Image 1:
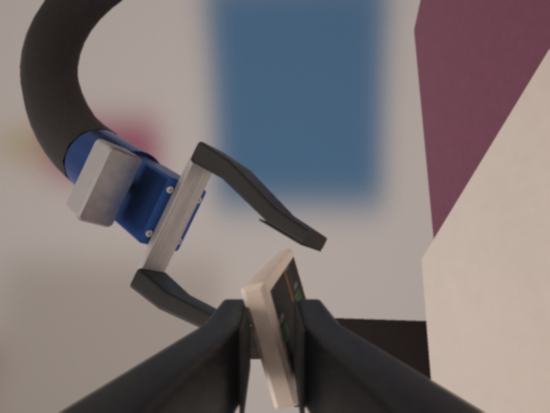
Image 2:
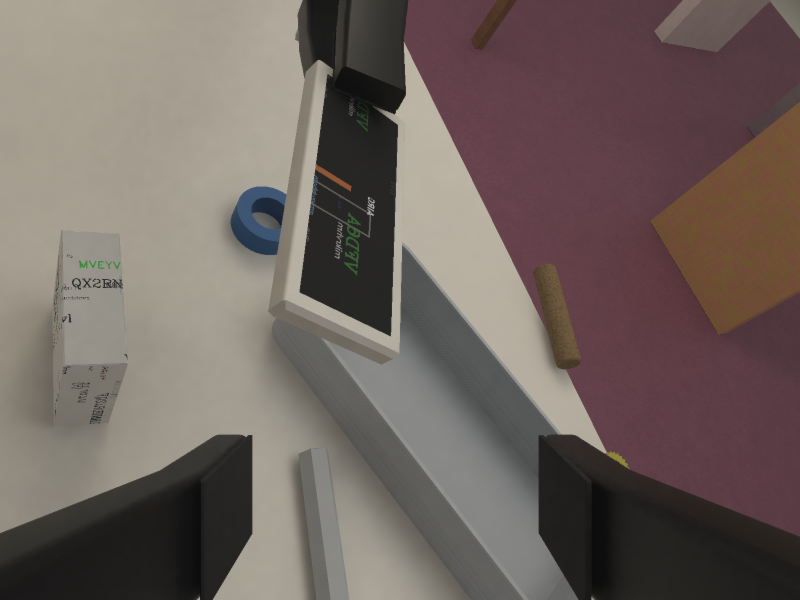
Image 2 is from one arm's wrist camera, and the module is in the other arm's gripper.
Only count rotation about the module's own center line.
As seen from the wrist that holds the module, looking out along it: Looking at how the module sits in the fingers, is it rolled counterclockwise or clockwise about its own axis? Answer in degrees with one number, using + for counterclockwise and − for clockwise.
16
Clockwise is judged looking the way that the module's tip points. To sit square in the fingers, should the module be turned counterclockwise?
no
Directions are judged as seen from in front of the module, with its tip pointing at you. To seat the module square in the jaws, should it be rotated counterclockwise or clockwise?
counterclockwise
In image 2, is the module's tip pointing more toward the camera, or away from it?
toward
